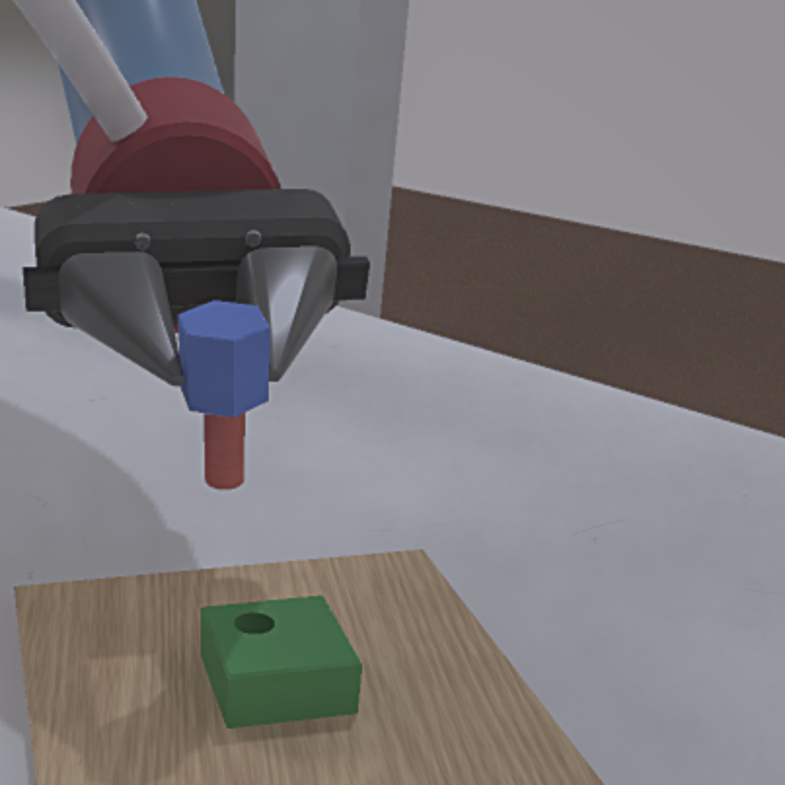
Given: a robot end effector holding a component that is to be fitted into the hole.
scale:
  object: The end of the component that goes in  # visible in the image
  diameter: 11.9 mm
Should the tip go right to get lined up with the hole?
yes
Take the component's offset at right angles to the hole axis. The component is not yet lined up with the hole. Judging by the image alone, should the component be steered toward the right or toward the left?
Toward the right
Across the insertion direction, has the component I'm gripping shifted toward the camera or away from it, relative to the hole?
It has shifted away from the camera.
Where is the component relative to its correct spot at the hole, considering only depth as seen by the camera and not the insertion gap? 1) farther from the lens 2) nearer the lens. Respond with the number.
1
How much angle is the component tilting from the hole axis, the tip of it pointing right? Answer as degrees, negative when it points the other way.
1
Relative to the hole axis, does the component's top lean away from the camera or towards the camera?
towards
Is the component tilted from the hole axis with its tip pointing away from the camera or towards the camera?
away
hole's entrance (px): [254, 623]
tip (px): [224, 479]
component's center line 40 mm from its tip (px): [223, 354]
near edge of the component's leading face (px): [224, 490]
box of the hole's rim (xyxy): [233, 612, 274, 634]
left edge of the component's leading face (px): [204, 479]
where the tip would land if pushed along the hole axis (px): [222, 600]
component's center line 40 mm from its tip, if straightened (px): [226, 345]
